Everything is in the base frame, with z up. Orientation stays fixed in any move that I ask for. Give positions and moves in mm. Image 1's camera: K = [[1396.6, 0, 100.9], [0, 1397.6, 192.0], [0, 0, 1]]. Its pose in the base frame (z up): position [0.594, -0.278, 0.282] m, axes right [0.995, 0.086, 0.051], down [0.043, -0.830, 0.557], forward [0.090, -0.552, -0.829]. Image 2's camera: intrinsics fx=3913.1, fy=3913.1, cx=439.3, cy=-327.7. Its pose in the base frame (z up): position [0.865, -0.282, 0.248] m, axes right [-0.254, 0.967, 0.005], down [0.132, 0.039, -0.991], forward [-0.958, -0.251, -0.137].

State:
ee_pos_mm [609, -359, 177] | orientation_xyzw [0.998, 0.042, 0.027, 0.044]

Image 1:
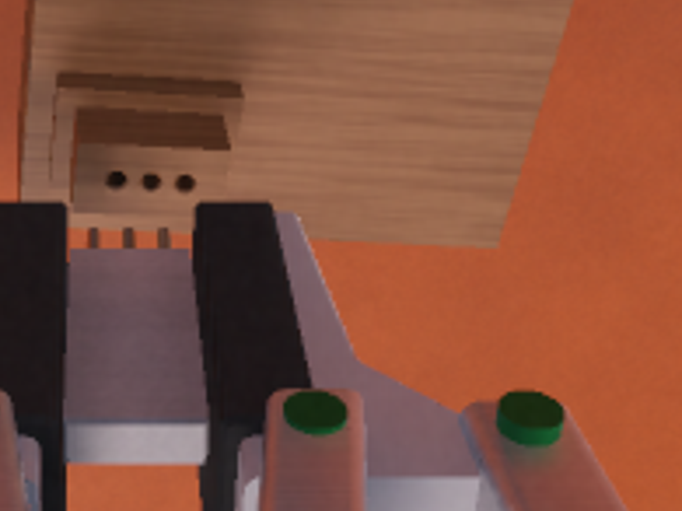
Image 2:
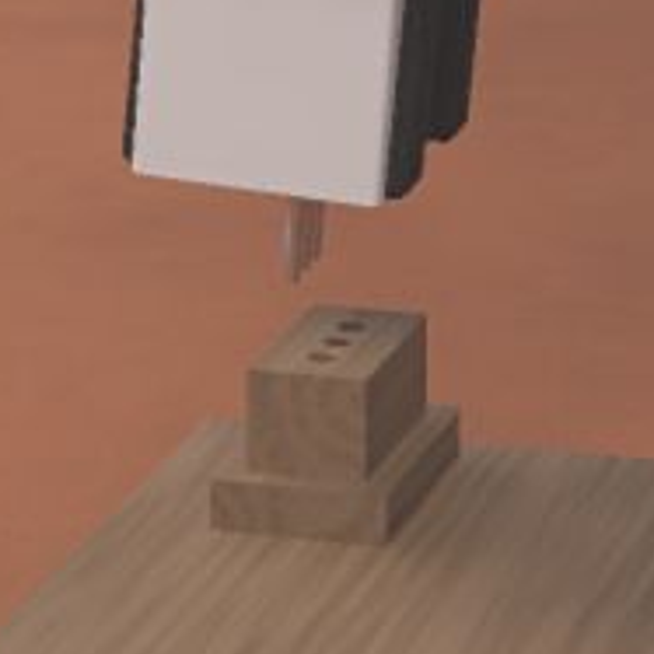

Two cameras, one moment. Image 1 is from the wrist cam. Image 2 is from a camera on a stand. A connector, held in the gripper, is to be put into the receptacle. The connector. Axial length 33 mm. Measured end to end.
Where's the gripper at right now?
[609, -359, 177]
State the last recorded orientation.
[0.998, 0.042, 0.027, 0.044]
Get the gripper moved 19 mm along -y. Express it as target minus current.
[0, -19, 0]
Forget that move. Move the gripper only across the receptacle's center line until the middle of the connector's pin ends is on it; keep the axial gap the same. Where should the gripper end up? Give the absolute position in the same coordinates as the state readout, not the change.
[611, -356, 177]
